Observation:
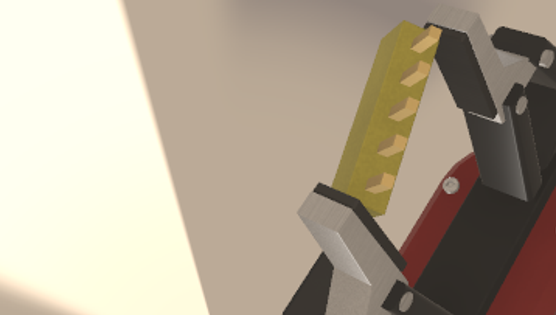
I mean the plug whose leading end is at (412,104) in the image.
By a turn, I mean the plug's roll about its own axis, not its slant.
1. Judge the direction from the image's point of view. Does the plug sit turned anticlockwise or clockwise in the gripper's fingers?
anticlockwise

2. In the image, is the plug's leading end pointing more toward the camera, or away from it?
toward

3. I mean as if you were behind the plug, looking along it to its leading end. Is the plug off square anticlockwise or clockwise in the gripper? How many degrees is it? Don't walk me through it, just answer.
clockwise, 15°

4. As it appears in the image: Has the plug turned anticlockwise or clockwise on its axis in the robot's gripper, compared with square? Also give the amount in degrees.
anticlockwise, 15°
